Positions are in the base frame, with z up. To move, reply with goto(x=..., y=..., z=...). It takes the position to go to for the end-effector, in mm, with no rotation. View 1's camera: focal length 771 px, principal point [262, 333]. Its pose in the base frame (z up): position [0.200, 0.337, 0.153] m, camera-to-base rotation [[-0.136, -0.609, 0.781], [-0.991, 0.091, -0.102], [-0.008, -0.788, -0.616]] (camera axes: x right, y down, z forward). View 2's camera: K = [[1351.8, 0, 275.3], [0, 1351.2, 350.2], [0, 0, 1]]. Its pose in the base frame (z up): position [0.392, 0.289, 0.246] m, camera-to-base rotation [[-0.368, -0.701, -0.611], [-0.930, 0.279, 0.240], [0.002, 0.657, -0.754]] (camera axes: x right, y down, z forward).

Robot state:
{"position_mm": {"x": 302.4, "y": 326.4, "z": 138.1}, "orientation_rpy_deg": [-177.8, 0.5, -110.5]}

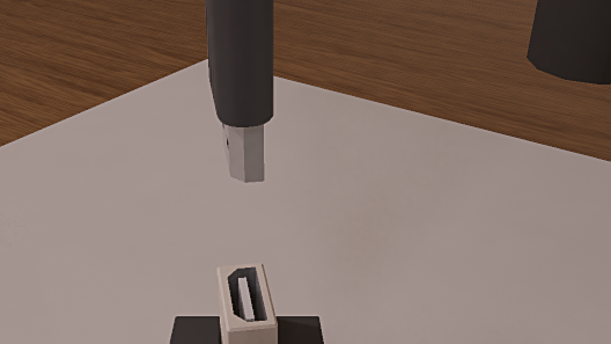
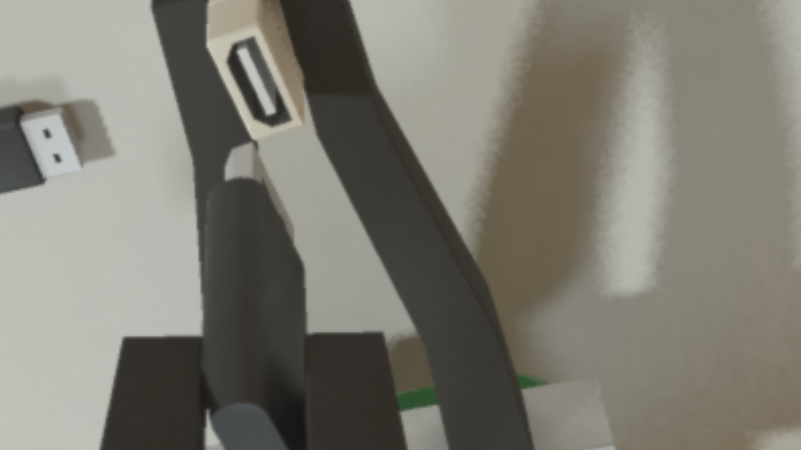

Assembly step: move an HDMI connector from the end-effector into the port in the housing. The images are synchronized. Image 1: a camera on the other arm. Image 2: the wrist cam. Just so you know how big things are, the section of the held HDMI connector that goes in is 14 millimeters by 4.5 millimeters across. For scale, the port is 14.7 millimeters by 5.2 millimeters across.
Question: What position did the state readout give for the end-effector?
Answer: {"x": 302.4, "y": 326.4, "z": 138.1}
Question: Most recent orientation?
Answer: [-177.8, 0.5, -110.5]
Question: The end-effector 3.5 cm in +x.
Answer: goto(x=337.4, y=326.4, z=138.1)
